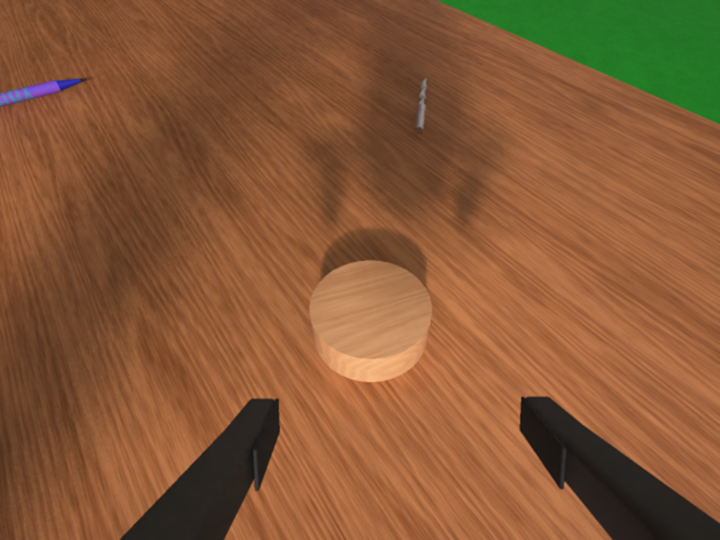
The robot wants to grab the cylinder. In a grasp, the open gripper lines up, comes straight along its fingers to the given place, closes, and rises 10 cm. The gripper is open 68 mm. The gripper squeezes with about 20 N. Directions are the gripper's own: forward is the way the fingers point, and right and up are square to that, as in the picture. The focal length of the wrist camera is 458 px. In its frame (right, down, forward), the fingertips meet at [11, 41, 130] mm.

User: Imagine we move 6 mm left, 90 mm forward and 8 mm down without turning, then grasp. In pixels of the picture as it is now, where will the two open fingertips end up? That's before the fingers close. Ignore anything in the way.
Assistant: [300, 345] and [441, 344]

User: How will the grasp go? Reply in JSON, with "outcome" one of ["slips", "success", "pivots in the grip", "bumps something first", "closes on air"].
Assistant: {"outcome": "success"}

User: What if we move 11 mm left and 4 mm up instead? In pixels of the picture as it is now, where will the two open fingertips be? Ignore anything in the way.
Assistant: [238, 401] and [479, 399]

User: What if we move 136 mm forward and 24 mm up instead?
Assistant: [320, 265] and [440, 263]

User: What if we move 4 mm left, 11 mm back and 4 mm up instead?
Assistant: [254, 419] and [517, 417]

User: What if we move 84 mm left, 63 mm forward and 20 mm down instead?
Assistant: [110, 391] and [269, 390]
